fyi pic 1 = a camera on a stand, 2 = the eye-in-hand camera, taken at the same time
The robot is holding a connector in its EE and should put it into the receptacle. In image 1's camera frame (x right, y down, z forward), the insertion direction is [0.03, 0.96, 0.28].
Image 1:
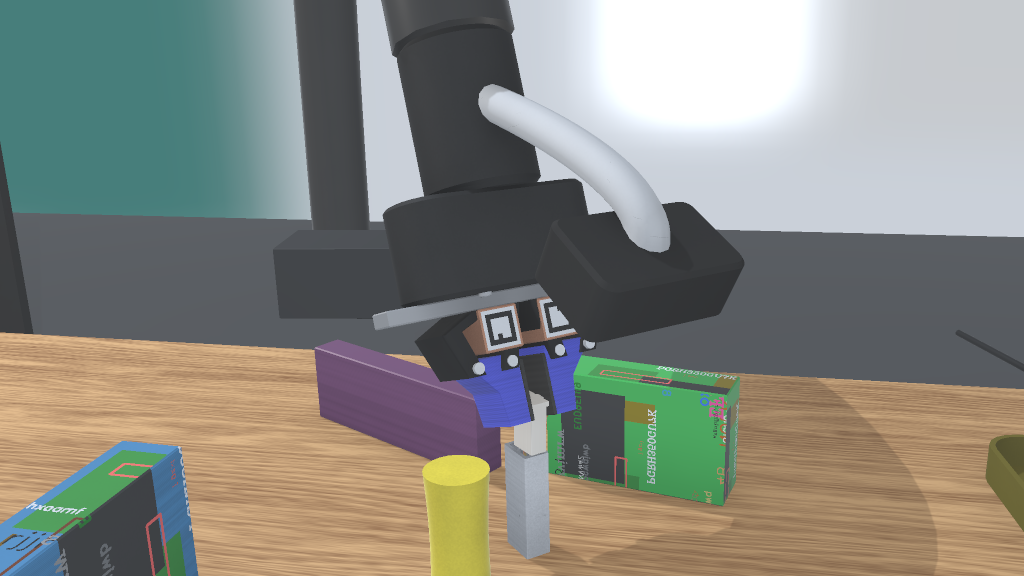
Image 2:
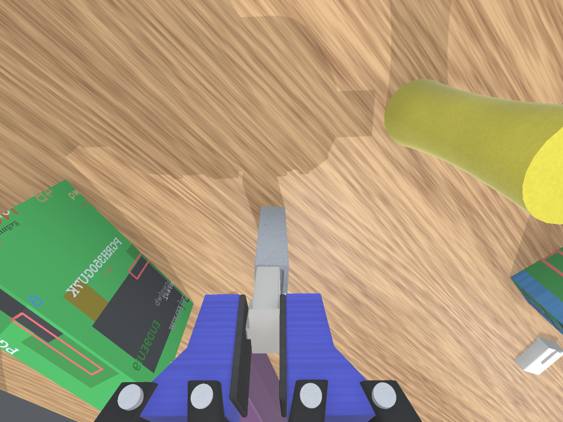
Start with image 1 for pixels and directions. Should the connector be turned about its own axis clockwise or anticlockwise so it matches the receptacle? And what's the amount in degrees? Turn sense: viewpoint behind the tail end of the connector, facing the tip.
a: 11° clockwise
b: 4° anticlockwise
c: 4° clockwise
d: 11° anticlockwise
c

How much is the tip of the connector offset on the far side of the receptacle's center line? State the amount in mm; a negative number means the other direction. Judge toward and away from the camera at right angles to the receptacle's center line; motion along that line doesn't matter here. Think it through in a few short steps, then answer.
Image 1: tip at [529, 448], receptacle at [526, 447]
Image 2: tip at [269, 282], receptacle at [271, 285]
Let g be the gap along the axis, d the offset away from image 1's camera, and s the offset to the right in image 1
s ≈ 1.5 mm
In image 1 it looks -0.2 mm out along the axis: 0.9 g + 0.43 d = -0.2
In image 2 it looks -0.8 mm across the axis (right is positive): -0.51 d - 0.86 s = -0.8
Solving: g = 0.2 mm, d = -1.0 mm
Answer: -1.0

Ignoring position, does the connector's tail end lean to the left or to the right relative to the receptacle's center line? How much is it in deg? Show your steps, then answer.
Tip at [529, 448]
10 mm back along its center line: [529, 425]
If it were straight, that would be at [529, 425]
The difference has a component of 0.6 px to the right
At about 2.5 px/mm, that's 0.6 / 2.5 = 0.2 mm
Its tail end leans asin(0.2 / 10) = 1° that way, so its tip points to the left
Answer: Right, 1°

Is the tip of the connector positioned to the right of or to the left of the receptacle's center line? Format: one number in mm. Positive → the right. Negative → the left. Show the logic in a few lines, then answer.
Tip at [529, 448], receptacle at [526, 447]
Gap along the axis ≈ 0.3 mm
Pushed straight in, it lands at [529, 448]
Its miss has a component of 3.6 px to the right
Scale that way ≈ 2.48 px/mm
Offset = 3.6 / 2.48 = 1.5 mm
Answer: 1.5
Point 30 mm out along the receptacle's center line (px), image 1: [524, 378]
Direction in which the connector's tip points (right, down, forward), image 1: [0.00, 0.96, 0.27]
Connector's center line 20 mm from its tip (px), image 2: [265, 329]
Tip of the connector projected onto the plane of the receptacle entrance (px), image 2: [269, 281]
